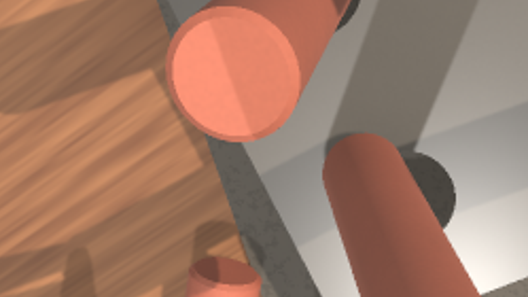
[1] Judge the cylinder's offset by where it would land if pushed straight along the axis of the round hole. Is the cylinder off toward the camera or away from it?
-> toward

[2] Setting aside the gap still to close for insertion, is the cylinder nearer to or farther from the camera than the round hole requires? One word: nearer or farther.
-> nearer

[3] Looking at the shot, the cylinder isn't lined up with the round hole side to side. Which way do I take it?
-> Right

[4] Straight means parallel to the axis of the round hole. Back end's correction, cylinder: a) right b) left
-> b
